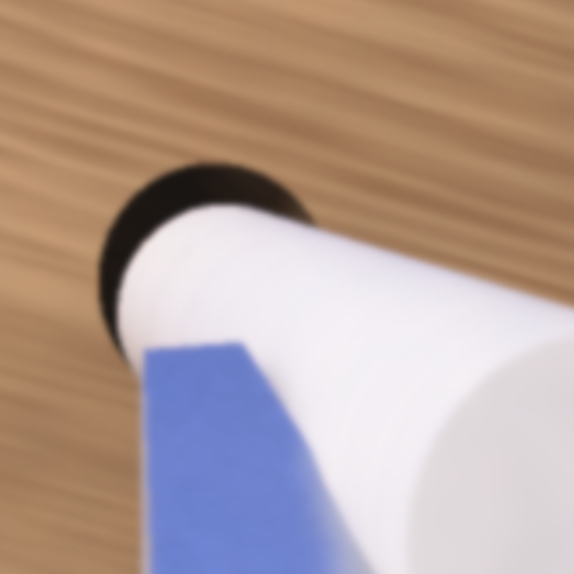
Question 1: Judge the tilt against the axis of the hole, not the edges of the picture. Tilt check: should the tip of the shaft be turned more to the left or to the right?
left
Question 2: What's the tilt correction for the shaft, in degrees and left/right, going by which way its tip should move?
2° left
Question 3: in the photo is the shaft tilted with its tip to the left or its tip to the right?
right
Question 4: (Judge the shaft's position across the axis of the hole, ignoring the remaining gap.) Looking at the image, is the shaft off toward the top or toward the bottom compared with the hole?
It's off toward the bottom of the image.
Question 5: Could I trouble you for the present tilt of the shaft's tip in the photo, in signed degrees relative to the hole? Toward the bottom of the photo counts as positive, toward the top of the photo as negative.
-2°
